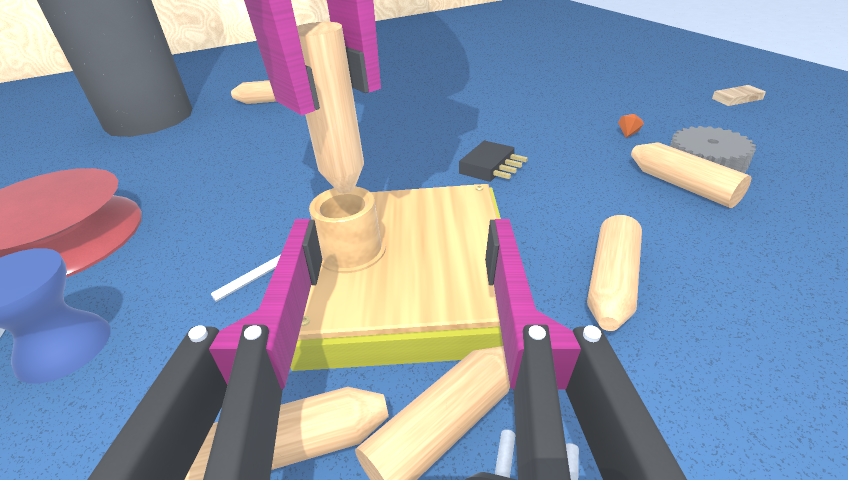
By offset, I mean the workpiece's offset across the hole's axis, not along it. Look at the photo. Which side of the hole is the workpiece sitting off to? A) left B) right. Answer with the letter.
B

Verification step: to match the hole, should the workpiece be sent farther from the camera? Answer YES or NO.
NO

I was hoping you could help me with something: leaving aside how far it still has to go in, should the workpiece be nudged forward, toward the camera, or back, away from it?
forward
